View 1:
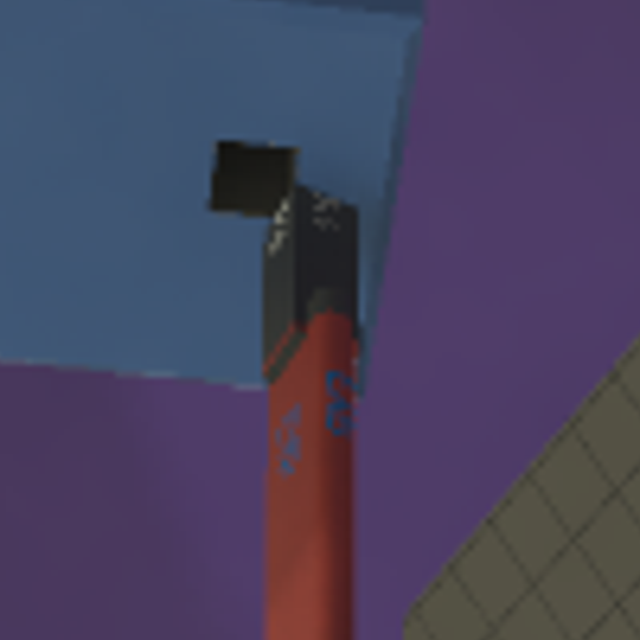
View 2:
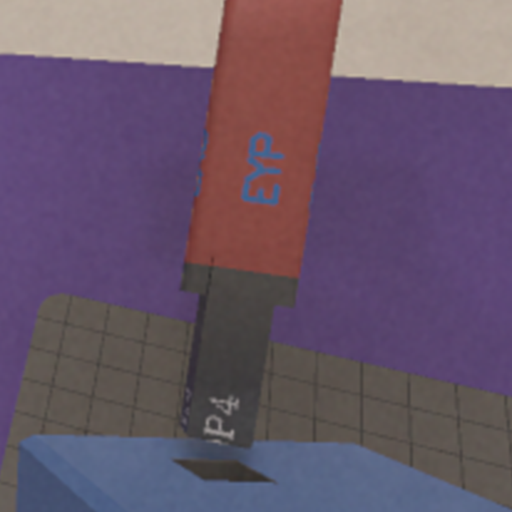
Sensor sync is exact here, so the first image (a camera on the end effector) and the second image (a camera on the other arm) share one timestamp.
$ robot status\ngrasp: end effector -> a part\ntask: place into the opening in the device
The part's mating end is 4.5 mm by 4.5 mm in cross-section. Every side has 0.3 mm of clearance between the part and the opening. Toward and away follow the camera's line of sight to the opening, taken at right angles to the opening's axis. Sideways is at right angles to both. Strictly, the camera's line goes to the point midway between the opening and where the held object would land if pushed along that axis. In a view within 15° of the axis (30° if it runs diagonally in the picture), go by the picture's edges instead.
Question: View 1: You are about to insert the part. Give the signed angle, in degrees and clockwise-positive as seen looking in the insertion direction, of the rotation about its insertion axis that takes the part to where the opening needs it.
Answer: -20°

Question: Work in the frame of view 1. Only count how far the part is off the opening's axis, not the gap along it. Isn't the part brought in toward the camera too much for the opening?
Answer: No

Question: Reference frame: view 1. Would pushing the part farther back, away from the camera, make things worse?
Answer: Yes

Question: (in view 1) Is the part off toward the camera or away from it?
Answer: away

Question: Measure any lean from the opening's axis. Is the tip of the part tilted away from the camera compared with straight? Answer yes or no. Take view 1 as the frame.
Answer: no

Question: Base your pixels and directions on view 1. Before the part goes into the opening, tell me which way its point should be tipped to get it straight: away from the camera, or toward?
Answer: Away

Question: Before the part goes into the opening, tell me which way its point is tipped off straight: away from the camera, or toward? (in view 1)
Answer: Toward

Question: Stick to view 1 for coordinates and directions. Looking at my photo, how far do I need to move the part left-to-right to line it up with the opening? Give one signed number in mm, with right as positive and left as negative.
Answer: -4 mm
